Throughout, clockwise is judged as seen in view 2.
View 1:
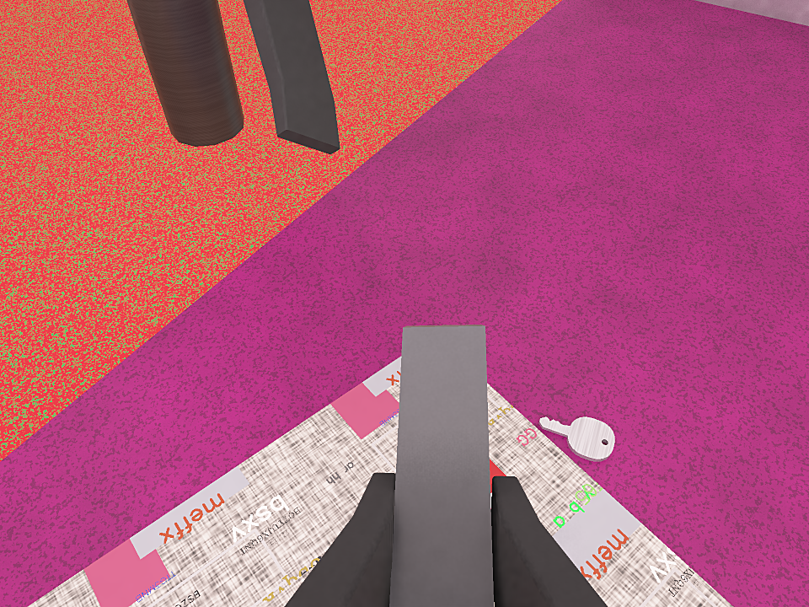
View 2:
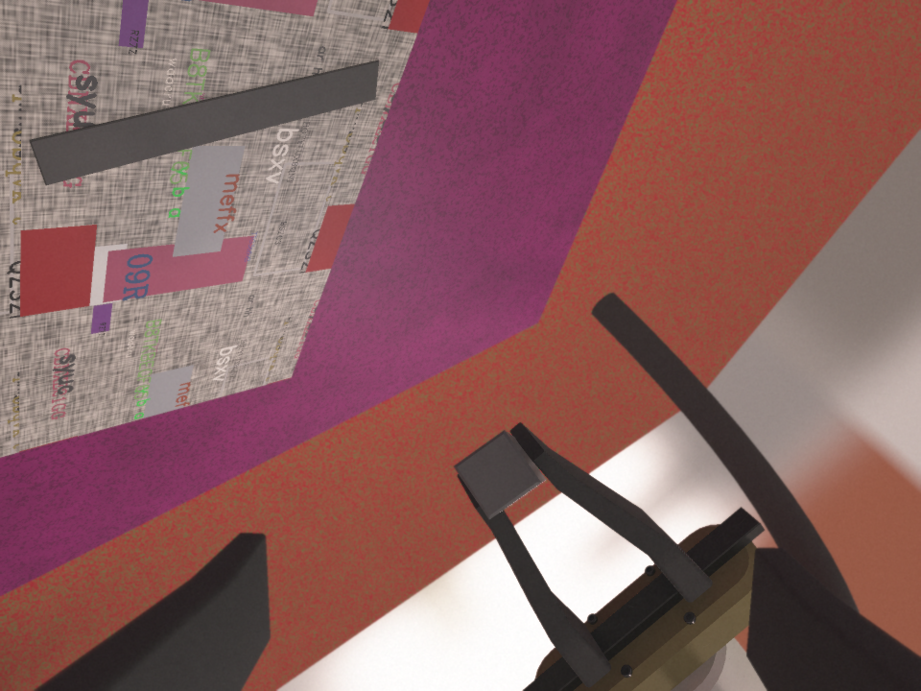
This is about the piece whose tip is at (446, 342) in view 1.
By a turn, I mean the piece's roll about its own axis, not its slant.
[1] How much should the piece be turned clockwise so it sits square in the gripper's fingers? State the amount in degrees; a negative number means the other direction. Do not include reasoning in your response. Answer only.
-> -4
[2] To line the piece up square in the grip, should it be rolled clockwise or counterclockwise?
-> counterclockwise
